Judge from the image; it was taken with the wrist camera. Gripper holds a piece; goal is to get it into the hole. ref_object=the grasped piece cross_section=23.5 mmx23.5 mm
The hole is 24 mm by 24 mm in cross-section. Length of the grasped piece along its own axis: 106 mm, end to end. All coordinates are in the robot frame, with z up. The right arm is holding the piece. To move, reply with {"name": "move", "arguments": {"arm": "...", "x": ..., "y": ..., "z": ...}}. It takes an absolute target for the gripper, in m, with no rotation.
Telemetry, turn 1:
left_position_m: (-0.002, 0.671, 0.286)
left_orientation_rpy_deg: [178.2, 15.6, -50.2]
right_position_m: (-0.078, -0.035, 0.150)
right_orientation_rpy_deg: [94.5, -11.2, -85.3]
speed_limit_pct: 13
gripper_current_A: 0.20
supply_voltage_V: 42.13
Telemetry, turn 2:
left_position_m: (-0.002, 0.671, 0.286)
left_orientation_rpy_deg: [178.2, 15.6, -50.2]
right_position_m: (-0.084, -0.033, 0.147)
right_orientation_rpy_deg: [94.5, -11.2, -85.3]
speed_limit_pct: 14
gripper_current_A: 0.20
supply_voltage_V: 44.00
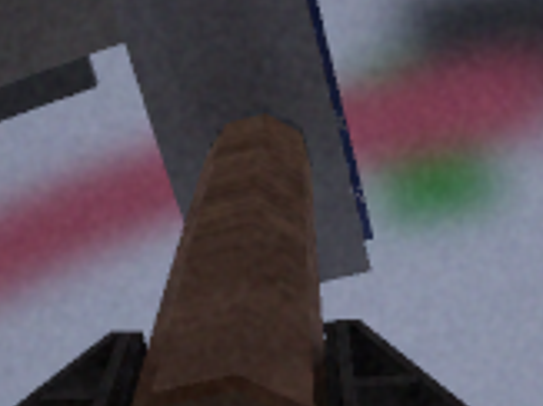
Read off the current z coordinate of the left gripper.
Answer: 0.286
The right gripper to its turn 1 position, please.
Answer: {"name": "move", "arguments": {"arm": "right", "x": -0.078, "y": -0.035, "z": 0.150}}
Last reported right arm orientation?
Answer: [94.5, -11.2, -85.3]
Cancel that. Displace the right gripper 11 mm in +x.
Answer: {"name": "move", "arguments": {"arm": "right", "x": -0.073, "y": -0.033, "z": 0.147}}
